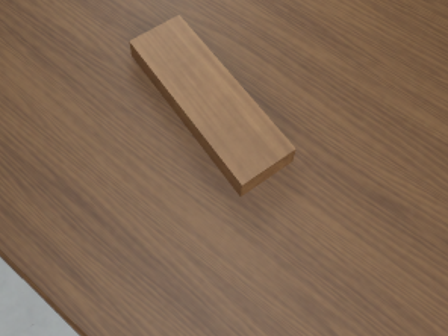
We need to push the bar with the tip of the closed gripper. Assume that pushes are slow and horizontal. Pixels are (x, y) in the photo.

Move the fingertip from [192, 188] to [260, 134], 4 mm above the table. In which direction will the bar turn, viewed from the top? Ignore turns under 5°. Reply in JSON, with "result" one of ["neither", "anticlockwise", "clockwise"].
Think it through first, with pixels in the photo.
In the photo, it goes mostly right.
The center of mass is at [207, 98].
The push's line passes below the center of mass.
Pushing right, below the center of mass, turns it counterclockwise.
Answer: {"result": "anticlockwise"}
